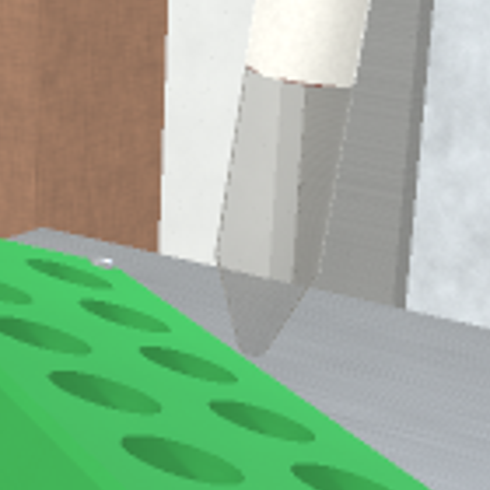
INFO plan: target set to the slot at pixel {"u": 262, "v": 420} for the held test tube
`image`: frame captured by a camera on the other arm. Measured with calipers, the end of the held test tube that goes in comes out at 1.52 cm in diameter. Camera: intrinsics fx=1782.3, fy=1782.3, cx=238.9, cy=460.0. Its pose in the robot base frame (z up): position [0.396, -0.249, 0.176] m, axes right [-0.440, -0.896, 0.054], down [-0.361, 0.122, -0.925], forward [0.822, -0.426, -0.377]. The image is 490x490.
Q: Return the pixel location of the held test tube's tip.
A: [251, 351]

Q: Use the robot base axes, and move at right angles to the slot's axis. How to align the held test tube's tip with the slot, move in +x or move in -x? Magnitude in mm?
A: -x, 9.8 mm

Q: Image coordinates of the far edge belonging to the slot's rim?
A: [265, 409]

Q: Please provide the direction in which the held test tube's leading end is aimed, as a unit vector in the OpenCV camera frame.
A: [-0.16, 0.91, 0.39]

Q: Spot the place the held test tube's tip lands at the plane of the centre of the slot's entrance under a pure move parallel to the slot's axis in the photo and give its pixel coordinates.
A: [236, 398]

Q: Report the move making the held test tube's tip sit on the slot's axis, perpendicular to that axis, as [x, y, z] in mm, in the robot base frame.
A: [-9.8, 0.7, 0.2]

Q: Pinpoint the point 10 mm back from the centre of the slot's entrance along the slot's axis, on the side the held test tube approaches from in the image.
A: [283, 355]

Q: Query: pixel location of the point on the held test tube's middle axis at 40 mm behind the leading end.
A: [298, 81]

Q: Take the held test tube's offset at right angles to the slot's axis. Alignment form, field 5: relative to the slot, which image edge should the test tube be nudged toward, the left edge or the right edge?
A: Right edge

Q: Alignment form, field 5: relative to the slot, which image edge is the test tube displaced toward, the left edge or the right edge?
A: Left edge

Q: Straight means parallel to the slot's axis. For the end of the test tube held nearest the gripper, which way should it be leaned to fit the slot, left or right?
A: right

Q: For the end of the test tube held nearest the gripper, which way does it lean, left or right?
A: left

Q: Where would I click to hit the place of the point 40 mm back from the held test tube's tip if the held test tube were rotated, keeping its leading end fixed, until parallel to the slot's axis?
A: [338, 85]

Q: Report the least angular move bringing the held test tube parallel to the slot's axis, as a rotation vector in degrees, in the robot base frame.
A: [11, 3, 1]

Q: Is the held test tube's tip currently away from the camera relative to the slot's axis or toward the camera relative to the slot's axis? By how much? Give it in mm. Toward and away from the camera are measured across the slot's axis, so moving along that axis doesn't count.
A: Hard to tell from this view: somewhere between 1.0 mm away and 11.0 mm away. A closer look or another angle would help.

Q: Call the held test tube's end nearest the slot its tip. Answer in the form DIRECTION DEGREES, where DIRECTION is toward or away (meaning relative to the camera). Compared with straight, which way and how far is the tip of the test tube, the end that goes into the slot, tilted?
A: away 8.9

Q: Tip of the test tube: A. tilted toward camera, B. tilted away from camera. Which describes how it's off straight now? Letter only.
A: B

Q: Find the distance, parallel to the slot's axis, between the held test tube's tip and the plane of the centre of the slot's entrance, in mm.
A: 7.4 mm
